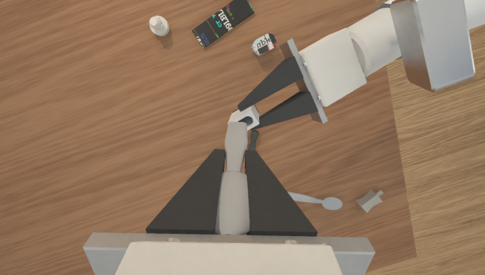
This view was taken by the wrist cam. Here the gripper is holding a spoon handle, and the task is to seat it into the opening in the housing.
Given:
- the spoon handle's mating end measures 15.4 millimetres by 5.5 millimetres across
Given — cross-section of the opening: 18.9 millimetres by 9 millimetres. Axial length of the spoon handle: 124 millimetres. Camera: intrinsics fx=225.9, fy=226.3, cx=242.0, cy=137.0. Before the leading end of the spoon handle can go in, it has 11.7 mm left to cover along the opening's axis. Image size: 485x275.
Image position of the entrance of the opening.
(243, 123)
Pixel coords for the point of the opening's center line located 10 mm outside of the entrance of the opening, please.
(242, 127)
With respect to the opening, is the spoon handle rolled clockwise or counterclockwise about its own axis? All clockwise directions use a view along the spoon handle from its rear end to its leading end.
clockwise
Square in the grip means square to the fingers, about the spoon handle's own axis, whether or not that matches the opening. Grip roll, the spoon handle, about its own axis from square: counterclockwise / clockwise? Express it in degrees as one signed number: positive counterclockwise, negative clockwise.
0
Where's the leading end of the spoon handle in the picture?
(237, 123)
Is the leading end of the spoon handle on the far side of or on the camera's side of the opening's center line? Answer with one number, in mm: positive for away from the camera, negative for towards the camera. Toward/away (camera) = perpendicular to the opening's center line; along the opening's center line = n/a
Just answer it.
-3
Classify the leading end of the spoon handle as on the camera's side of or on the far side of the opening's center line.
camera's side
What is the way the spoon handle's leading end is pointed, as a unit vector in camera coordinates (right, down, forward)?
[0.00, -0.35, 0.94]
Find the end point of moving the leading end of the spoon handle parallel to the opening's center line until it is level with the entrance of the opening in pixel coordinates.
(238, 119)
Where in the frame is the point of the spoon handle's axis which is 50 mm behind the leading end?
(235, 147)
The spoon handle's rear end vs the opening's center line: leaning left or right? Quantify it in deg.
right, 3 degrees
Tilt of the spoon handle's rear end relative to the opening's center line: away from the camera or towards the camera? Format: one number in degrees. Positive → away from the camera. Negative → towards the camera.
-1
